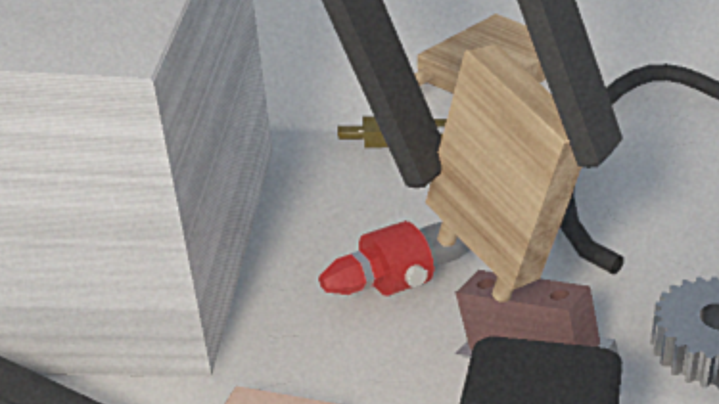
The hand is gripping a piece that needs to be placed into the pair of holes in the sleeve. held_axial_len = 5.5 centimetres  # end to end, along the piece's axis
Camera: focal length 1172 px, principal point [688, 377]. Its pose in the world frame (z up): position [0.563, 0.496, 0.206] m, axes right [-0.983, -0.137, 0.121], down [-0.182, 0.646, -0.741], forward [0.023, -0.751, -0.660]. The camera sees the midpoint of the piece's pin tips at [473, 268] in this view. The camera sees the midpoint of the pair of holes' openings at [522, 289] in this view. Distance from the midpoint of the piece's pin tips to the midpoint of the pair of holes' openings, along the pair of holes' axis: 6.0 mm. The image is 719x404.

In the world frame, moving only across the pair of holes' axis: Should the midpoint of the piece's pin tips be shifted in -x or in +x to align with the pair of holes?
-x

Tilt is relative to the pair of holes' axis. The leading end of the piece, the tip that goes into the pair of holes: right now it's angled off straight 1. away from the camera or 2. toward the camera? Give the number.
1

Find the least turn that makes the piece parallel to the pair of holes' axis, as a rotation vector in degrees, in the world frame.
[6, 28, 0]

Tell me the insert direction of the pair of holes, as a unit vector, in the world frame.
[-0.23, 0.07, -0.97]

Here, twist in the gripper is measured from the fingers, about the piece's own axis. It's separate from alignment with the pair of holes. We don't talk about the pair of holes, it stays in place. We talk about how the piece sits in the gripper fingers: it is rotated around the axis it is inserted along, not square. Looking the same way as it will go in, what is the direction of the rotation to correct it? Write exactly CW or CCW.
CCW

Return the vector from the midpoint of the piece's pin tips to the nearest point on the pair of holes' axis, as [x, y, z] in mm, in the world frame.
[-11.3, 0.2, 2.7]

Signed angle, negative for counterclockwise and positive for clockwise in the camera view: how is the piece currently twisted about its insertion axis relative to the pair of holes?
18°

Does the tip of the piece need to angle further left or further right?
Further right

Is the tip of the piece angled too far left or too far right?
Too far left

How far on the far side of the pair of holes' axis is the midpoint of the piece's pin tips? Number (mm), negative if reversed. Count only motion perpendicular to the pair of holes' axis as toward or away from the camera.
4.6

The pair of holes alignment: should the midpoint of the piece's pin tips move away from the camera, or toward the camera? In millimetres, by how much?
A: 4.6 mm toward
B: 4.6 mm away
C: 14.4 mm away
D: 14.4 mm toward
A

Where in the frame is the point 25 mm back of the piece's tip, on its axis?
[496, 194]

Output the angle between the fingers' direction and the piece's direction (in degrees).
40

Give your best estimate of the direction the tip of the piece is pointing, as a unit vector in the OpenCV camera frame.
[-0.35, 0.65, 0.68]

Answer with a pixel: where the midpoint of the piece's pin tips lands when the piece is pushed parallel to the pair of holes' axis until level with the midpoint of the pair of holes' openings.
[478, 289]
